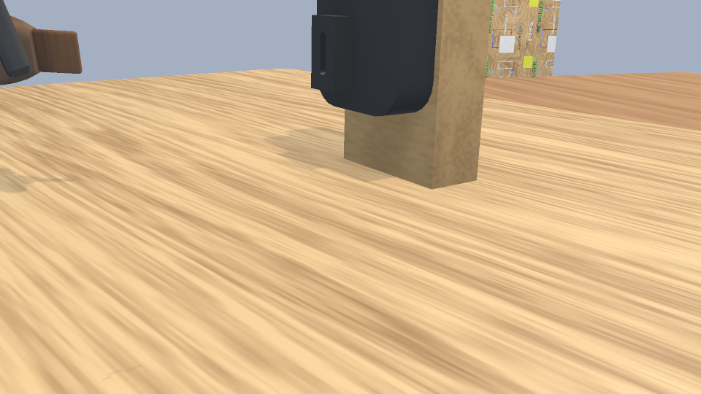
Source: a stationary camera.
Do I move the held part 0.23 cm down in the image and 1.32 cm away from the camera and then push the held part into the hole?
Not yet. That move goes the wrong way. Tilt the held part's tail end 5 degrees down in the image and 31 degrees toward the camera, pivoting on its tip. Turn it 17 degrees counterclockwise, as seen from its tail end. Shift the held part 0.23 cm down in the image and 1.32 cm toward the camera. Then guide it straight in.
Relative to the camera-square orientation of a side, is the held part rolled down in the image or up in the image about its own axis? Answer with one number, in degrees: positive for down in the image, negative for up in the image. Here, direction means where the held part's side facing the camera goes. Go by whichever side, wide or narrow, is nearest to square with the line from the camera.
+22
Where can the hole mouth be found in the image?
[322, 53]
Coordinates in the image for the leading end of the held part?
[78, 53]
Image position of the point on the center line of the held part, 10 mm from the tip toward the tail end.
[38, 50]
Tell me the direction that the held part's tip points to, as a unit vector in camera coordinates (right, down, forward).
[0.99, 0.03, 0.11]
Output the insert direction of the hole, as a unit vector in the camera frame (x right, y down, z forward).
[0.81, -0.15, 0.57]
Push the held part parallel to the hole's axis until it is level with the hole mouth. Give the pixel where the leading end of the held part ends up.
[299, 46]
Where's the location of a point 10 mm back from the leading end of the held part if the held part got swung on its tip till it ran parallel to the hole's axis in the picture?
[37, 54]
